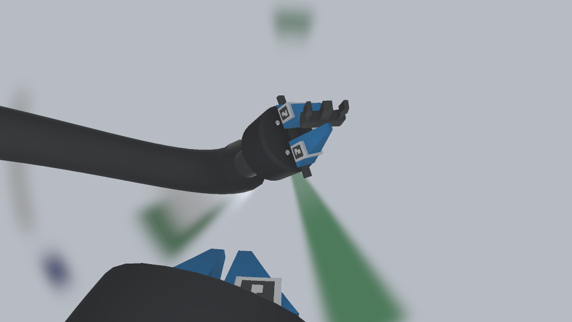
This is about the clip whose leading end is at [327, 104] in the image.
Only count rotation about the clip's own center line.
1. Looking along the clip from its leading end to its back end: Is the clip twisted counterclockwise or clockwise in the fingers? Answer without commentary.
Clockwise
